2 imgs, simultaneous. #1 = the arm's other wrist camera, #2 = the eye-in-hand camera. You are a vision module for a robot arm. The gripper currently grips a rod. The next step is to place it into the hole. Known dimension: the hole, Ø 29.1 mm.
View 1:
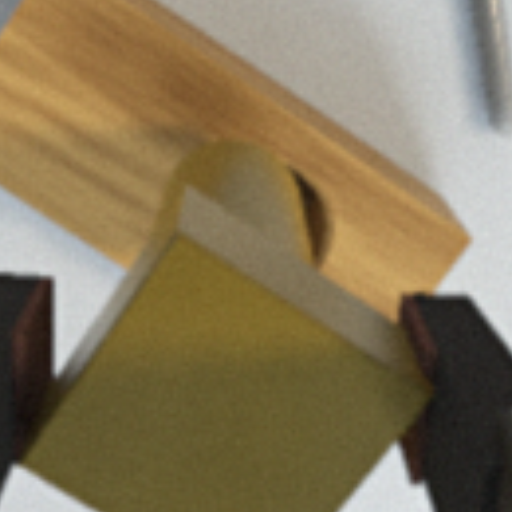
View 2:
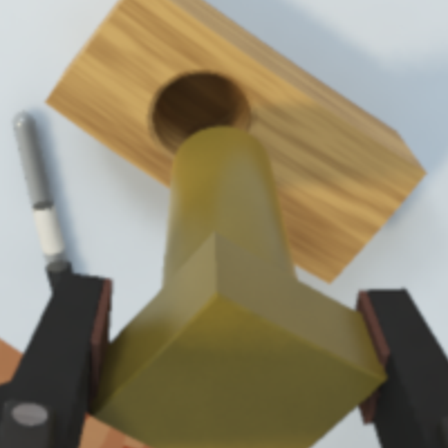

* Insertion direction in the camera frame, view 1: [-0.02, -0.24, 0.97]
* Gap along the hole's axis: 15.3 mm
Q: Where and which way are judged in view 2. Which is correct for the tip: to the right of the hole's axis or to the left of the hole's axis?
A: Right
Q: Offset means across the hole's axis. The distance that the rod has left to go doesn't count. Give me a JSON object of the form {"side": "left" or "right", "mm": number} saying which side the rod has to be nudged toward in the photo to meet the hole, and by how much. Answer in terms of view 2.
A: {"side": "left", "mm": 4.9}
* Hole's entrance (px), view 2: (202, 120)
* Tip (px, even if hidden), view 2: (221, 168)
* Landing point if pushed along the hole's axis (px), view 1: (232, 187)
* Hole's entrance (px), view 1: (258, 228)
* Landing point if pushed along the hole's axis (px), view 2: (220, 148)
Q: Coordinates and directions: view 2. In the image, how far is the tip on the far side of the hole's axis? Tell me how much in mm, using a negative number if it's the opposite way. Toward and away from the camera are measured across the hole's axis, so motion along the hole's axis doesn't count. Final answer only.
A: +9.4
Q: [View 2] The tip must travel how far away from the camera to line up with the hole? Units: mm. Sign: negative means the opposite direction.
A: -9.4
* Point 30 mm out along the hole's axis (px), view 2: (202, 159)
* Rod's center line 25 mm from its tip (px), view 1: (229, 240)
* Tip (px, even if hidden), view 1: (231, 205)
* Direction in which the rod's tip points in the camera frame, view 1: [-0.02, -0.24, 0.97]
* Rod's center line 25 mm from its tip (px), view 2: (224, 207)
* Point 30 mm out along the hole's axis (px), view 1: (260, 271)
